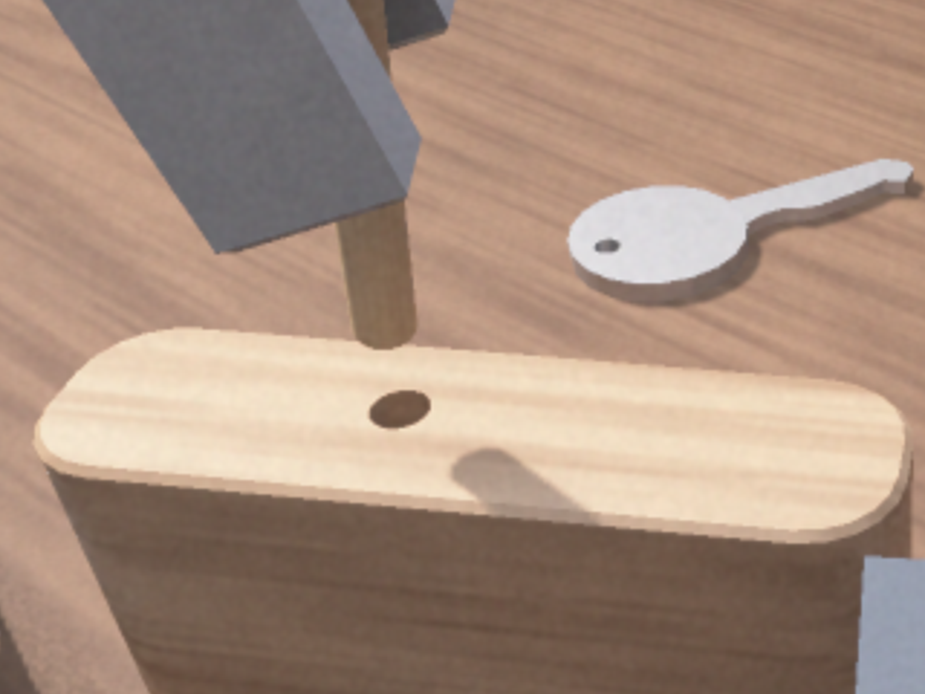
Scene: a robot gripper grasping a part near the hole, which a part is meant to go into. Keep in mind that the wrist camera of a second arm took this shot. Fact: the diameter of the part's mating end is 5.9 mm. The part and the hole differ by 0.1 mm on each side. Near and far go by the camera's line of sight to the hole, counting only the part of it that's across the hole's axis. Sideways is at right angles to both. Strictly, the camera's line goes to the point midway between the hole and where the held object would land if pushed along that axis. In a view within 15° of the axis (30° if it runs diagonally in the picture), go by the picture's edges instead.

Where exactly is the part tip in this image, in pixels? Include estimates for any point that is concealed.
(384, 327)
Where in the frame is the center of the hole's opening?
(399, 409)
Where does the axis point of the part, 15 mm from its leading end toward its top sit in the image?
(370, 221)
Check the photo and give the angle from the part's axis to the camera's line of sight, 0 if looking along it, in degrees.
37 deg
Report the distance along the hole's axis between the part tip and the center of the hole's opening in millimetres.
11.8 mm
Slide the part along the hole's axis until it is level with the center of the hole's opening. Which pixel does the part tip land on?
(409, 424)
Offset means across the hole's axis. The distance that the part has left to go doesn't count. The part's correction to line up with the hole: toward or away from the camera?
Away
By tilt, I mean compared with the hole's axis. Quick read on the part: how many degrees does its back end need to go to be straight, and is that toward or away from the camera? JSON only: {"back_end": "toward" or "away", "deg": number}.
{"back_end": "away", "deg": 18}
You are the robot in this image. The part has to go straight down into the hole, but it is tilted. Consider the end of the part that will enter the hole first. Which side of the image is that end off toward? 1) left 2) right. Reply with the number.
1
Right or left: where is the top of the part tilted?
right
